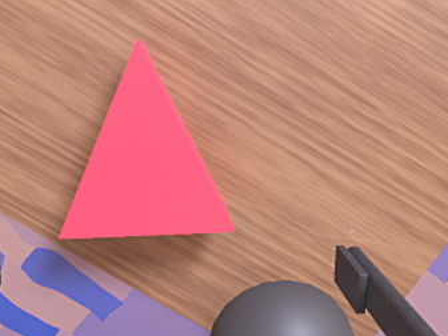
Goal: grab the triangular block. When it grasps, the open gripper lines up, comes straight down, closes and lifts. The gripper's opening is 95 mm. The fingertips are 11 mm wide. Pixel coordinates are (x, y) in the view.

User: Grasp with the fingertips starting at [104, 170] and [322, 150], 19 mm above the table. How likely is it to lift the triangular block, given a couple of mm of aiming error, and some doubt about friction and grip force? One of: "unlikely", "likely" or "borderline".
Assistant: unlikely
